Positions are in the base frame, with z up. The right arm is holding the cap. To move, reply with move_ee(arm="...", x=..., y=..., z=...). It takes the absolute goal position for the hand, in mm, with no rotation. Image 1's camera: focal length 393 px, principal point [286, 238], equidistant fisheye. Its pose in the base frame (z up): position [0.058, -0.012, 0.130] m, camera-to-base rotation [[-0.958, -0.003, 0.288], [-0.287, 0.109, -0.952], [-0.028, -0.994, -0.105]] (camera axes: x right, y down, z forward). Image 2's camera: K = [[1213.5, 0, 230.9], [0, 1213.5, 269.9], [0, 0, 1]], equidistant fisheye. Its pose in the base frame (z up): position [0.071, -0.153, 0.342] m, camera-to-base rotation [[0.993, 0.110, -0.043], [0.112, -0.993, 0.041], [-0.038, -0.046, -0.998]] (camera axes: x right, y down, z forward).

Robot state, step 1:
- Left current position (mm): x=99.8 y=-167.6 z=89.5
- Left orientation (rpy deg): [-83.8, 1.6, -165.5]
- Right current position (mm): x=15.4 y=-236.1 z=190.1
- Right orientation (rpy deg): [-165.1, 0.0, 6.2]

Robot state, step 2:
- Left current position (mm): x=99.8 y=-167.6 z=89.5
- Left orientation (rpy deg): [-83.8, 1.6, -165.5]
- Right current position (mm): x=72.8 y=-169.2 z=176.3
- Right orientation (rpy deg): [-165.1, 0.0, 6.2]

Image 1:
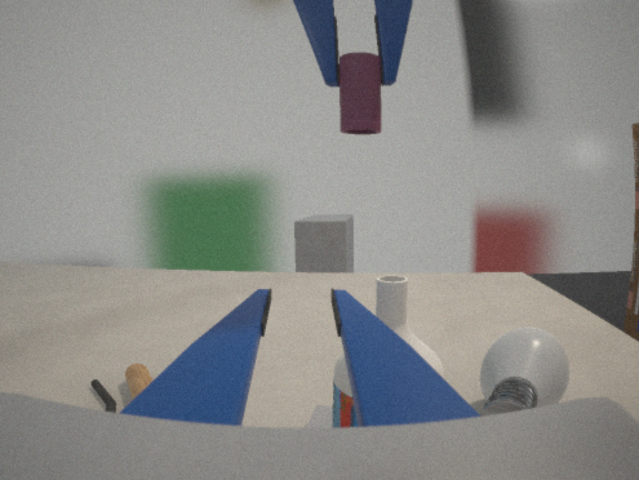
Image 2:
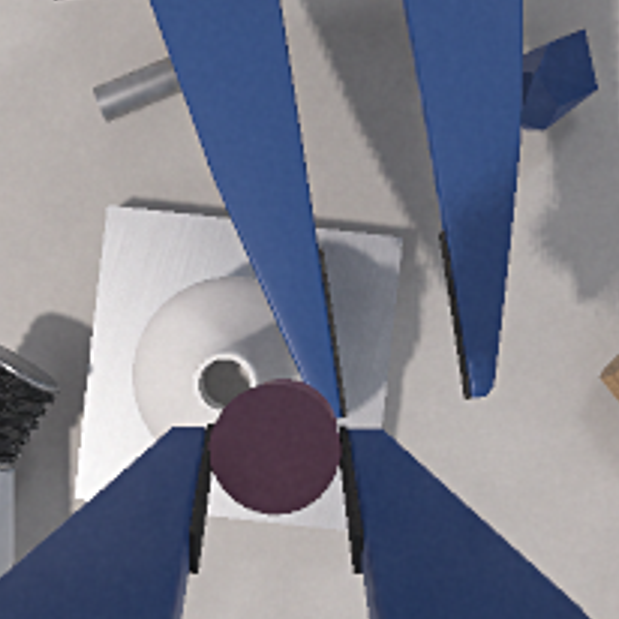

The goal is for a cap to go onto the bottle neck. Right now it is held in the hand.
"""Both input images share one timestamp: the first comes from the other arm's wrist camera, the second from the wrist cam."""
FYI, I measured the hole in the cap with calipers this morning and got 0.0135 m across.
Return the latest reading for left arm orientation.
[-83.8, 1.6, -165.5]
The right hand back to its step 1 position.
move_ee(arm="right", x=15.4, y=-236.1, z=190.1)
